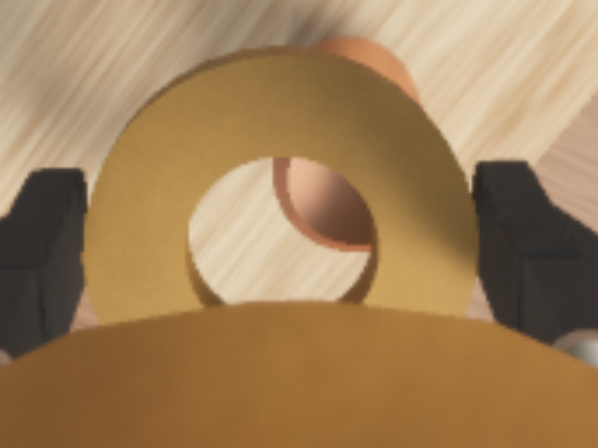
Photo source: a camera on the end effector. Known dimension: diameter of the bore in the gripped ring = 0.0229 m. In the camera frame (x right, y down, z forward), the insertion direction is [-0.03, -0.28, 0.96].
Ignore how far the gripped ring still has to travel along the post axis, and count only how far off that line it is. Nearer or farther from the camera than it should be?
farther
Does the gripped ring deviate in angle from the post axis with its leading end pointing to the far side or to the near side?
Far side
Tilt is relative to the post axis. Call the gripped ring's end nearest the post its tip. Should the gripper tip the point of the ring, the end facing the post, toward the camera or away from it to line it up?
Toward the camera
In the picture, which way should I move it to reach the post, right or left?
right
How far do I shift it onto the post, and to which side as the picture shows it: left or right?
10.4 mm to the right
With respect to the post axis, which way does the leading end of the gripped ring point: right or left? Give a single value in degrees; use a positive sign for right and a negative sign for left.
-1
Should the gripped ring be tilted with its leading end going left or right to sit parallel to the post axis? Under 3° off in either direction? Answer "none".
none
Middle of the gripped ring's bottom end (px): (281, 230)
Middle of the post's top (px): (359, 179)
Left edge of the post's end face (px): (288, 186)
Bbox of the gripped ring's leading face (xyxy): [92, 45, 466, 406]
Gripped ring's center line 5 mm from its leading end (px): (281, 243)
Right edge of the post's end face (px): (429, 172)
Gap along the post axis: 6.0 mm
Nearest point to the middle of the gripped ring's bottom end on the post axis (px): (362, 197)
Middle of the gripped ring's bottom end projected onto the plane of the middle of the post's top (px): (280, 211)
